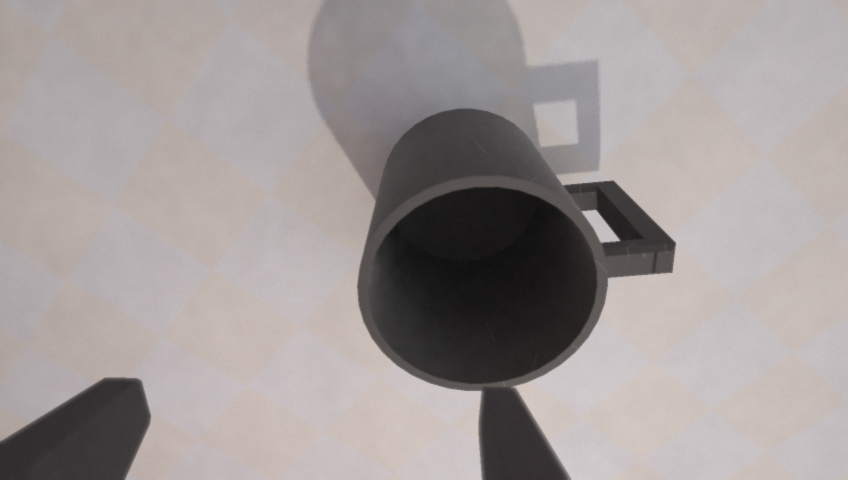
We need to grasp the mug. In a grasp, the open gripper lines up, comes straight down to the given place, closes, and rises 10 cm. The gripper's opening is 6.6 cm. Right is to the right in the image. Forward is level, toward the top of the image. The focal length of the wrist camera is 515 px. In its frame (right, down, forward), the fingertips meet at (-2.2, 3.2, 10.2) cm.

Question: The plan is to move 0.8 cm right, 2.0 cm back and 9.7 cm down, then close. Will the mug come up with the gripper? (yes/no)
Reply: yes
